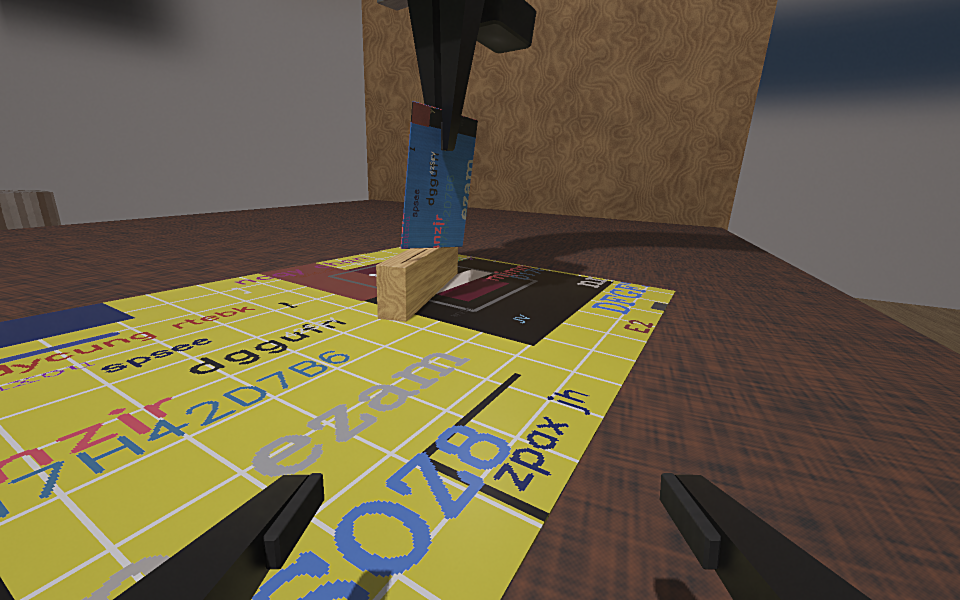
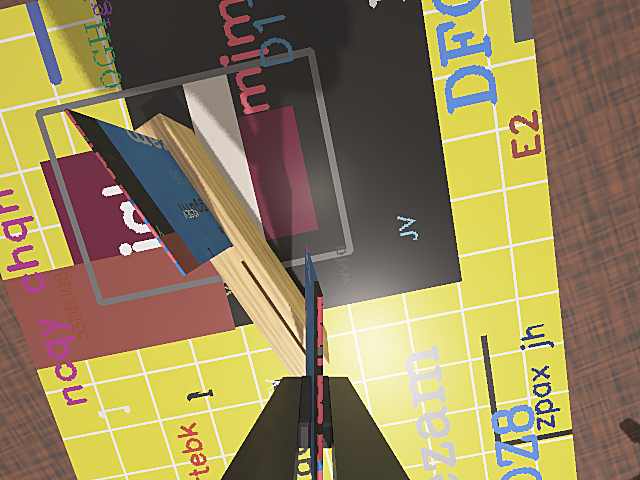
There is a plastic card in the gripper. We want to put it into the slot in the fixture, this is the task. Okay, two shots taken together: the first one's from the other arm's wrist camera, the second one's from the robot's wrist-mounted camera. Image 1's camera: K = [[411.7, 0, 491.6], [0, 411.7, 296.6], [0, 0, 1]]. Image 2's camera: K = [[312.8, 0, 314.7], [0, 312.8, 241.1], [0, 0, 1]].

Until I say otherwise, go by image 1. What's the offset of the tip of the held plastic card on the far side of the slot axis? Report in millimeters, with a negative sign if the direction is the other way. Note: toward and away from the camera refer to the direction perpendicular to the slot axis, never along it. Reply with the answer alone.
-9

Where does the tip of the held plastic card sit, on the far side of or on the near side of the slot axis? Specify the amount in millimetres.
Near side, 9 mm

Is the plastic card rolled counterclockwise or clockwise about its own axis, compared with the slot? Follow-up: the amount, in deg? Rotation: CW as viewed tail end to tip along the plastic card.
Clockwise, 33°

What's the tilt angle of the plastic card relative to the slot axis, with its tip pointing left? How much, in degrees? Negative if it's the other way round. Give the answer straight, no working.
5

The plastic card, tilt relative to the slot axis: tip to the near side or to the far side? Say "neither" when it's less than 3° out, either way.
neither

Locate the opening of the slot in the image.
(415, 255)

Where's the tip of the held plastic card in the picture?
(433, 247)

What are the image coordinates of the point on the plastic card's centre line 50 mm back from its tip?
(441, 171)

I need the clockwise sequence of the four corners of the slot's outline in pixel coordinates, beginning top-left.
(400, 262), (426, 248), (428, 248), (402, 263)

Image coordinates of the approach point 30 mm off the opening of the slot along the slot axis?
(415, 211)

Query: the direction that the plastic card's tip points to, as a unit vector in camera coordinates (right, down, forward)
[-0.14, 0.95, 0.27]

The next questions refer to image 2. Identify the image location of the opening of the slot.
(275, 309)

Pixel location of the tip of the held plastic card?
(306, 306)

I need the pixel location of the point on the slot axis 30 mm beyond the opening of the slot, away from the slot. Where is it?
(265, 339)

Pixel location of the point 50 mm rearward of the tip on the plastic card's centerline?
(311, 357)

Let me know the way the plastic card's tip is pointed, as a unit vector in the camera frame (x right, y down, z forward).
[-0.06, -0.08, 1.00]

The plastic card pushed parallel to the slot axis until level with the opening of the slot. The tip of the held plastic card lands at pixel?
(306, 301)

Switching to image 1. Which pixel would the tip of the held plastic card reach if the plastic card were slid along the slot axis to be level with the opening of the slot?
(433, 258)

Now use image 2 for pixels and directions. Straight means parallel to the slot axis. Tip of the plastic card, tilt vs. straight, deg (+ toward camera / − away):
-5°
